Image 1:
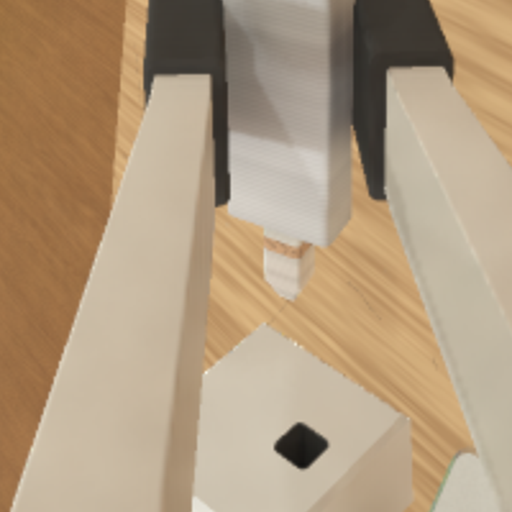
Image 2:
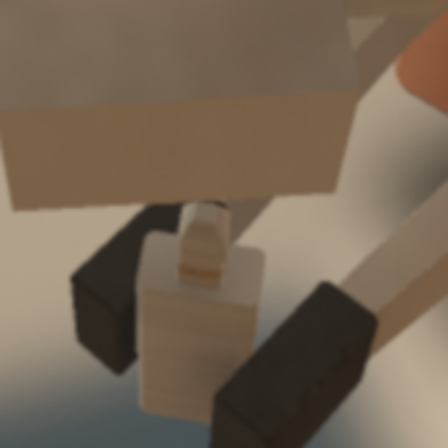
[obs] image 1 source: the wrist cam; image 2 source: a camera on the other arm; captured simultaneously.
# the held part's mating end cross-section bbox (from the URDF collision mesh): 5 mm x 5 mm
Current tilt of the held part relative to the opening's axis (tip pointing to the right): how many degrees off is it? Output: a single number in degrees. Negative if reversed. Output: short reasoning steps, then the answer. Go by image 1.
Tip at [290, 293]
30 mm back along its center line: [288, 77]
If it were straight, that would be at [274, 85]
The difference has a component of 14.4 px to the right
At about 8.83 px/mm, that's 14.4 / 8.83 = 1.6 mm
Its tail end leans asin(1.6 / 30) = 3° that way, so its tip points to the left
=> -3
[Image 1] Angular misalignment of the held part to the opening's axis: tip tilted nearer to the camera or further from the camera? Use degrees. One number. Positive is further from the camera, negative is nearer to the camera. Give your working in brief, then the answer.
Tip at [290, 293]
30 mm back along its center line: [288, 77]
If it were straight, that would be at [274, 85]
The difference has a component of 8.7 px further from the camera
At about 4.99 px/mm, that's 8.7 / 4.99 = 1.7 mm
Its tail end leans asin(1.7 / 30) = 3° that way, so its tip points nearer to the camera
=> -3
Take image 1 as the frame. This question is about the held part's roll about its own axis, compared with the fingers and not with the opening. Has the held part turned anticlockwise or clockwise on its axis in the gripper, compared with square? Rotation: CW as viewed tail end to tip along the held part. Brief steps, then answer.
Across its tip, its midline runs from [282, 290] to [297, 296]
Square in the fingers, that would run from [281, 293] to [298, 292]
So it's rolled about 32° clockwise
=> clockwise
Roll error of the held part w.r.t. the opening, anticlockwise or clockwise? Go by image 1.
anticlockwise
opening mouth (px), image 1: [301, 445]
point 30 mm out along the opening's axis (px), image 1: [287, 262]
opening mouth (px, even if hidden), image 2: [223, 72]
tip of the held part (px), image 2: [204, 211]
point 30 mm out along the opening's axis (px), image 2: [209, 229]
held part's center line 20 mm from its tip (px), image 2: [199, 305]
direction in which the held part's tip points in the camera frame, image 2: [-0.05, -0.63, -0.77]
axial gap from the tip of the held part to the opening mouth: 24.2 mm
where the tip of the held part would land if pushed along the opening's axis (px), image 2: [215, 80]
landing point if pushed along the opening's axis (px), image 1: [301, 437]
